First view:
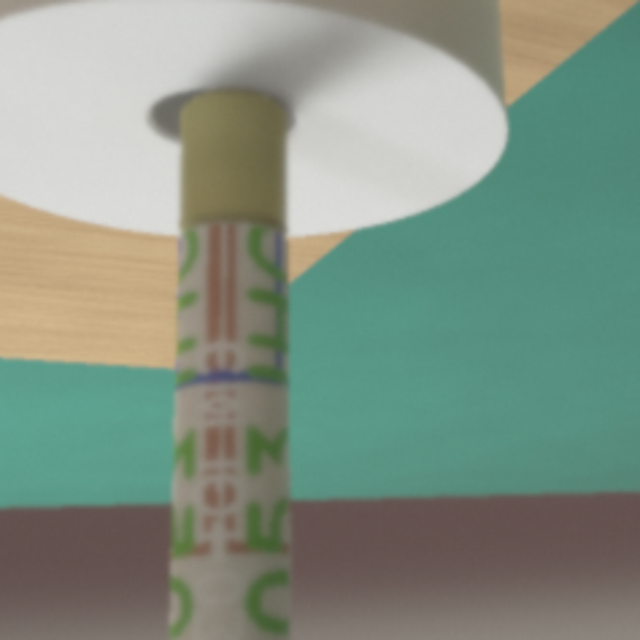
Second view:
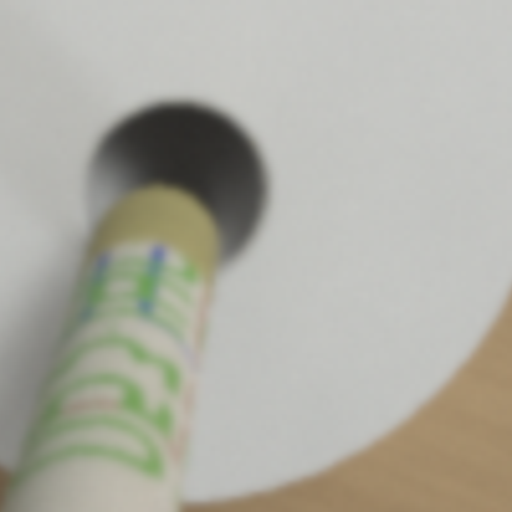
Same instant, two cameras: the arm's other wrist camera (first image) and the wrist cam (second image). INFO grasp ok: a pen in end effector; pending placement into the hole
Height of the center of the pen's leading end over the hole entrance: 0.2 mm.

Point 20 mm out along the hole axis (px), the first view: [223, 334]
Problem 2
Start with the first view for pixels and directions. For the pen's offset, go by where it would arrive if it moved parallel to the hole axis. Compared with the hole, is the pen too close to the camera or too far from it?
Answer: Too close
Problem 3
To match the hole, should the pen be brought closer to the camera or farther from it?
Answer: Farther
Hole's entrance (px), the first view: [225, 122]
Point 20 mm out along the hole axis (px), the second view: [150, 292]
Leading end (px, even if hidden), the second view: [155, 247]
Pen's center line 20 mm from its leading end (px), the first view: [233, 324]
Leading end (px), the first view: [235, 105]
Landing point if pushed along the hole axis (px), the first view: [235, 104]
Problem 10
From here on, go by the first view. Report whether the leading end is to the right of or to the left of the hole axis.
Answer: Right
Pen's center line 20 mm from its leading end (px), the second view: [129, 354]
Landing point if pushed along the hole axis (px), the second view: [155, 246]
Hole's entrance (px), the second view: [174, 193]
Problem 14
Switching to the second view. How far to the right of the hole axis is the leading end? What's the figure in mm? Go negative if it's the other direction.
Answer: -0.4
